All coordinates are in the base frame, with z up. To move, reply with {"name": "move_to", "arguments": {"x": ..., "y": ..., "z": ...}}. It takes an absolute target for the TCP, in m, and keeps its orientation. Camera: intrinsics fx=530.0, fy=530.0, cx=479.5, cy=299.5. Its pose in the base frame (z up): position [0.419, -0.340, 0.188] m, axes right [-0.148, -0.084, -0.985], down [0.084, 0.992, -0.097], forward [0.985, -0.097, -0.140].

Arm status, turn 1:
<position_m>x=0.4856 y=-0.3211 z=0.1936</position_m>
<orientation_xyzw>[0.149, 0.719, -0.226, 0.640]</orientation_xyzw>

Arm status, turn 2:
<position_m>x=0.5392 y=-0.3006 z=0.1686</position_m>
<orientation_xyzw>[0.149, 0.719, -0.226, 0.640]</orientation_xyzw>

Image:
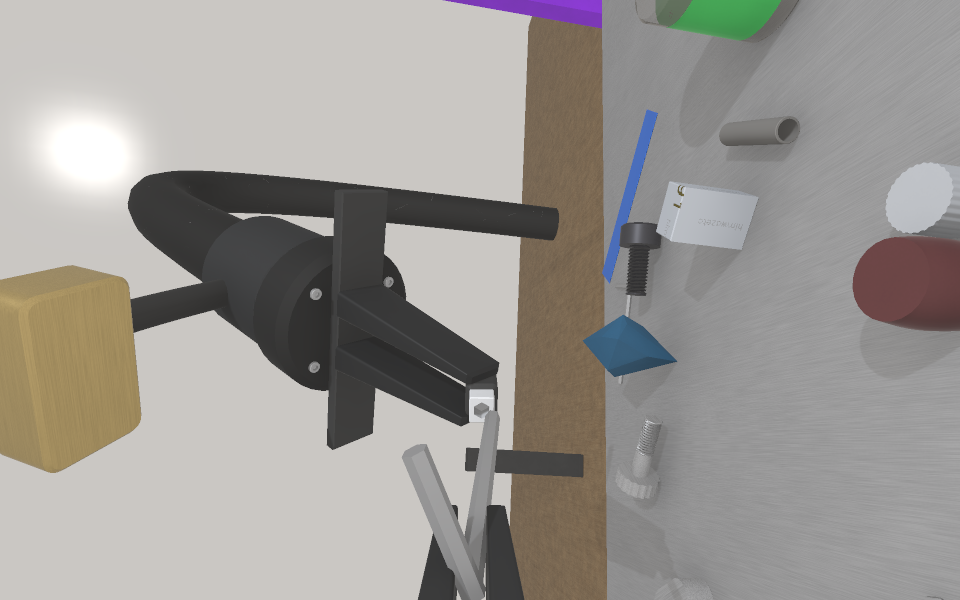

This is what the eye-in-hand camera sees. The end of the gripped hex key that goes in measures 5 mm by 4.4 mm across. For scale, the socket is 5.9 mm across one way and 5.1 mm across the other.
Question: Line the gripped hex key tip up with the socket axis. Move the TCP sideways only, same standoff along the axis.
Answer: {"name": "move_to", "arguments": {"x": 0.5391, "y": -0.3022, "z": 0.1725}}
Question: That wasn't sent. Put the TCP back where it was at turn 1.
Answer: {"name": "move_to", "arguments": {"x": 0.4856, "y": -0.3211, "z": 0.1936}}
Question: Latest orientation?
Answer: [0.149, 0.719, -0.226, 0.640]
